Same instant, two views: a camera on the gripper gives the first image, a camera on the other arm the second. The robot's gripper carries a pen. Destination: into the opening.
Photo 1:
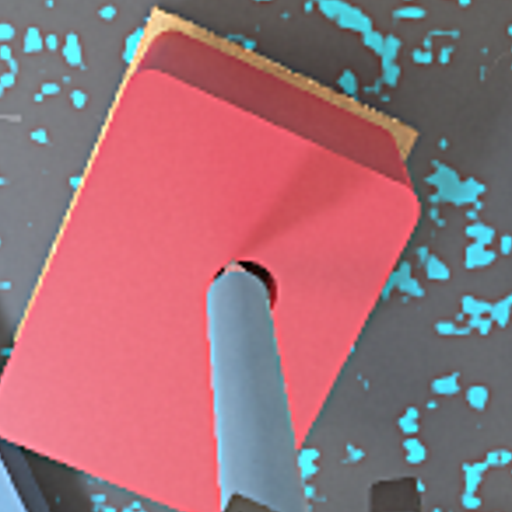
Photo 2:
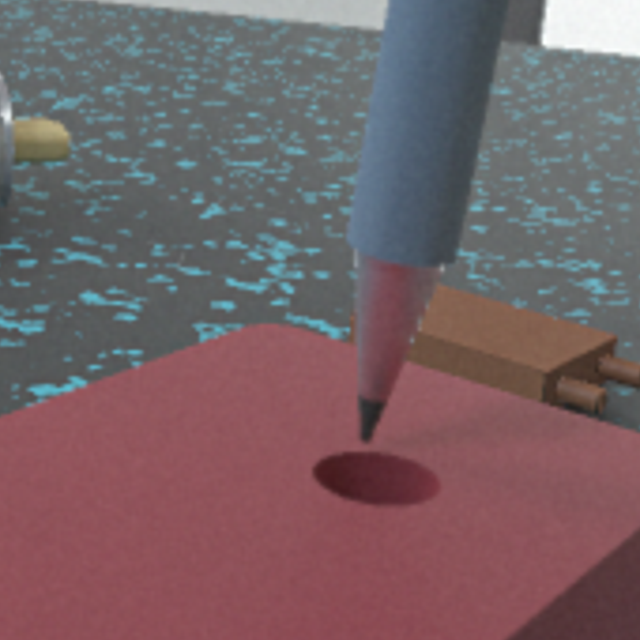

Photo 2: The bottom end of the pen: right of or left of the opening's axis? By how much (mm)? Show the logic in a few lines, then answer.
Leading end at [364, 440], opening at [376, 477]
Gap along the axis ≈ 1.0 mm
Pushed straight in, it lands at [363, 450]
Its miss has a component of 16.0 px left
Scale that way ≈ 10.3 px/mm
Offset = 16.0 / 10.3 = 1.6 mm
=> left, 1.6 mm

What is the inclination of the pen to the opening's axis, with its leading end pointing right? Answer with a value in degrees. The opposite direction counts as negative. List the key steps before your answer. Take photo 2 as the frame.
Leading end at [364, 440]
30 mm back along its center line: [419, 150]
If it were straight, that would be at [398, 145]
The difference has a component of 21.7 px right
At about 10.84 px/mm, that's 21.7 / 10.84 = 2.0 mm
Its rear end leans asin(2.0 / 30) = 4° that way, so its leading end points left
=> -4

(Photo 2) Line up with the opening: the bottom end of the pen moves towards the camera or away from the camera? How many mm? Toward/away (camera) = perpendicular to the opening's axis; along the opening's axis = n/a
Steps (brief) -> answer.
Photo 2: leading end at [364, 440], opening at [376, 477]
Photo 1: leading end at [232, 262], opening at [244, 292]
Let g be the gap along the axis, d the offset away from photo 2's camera, and s the offset to the right in photo 2
s ≈ -1.6 mm
In photo 2 it looks 3.5 mm out along the axis: 0.91 g + 0.41 d = 3.5
In photo 1 it looks -5.3 mm out along the axis: 0.3 g - 0.94 d - 0.14 s = -5.3
Solving: g = 1.0 mm, d = 6.2 mm
=> towards, 6.2 mm

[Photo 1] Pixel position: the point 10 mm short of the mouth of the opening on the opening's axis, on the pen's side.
[242, 308]

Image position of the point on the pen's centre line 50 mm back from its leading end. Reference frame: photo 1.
[246, 365]

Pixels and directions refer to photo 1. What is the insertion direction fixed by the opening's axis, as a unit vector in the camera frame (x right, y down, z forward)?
[-0.01, -0.39, 0.92]

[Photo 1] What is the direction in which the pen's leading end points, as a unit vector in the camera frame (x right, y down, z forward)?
[-0.08, -0.42, 0.91]

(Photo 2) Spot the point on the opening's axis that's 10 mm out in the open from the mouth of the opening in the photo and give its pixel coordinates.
[388, 380]

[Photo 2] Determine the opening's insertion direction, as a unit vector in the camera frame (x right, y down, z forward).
[-0.08, 0.95, 0.31]

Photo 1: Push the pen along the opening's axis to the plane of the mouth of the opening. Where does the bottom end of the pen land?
[233, 260]

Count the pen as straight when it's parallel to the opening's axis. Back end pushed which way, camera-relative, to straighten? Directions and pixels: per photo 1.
Toward the camera.

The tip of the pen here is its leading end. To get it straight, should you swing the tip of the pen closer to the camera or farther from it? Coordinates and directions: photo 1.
farther

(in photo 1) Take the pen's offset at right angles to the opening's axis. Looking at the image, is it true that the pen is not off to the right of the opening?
Yes

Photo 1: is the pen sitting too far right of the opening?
no

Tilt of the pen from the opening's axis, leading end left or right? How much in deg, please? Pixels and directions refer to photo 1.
left, 4 deg

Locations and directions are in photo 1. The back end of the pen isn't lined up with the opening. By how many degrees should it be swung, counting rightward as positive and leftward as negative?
-4°
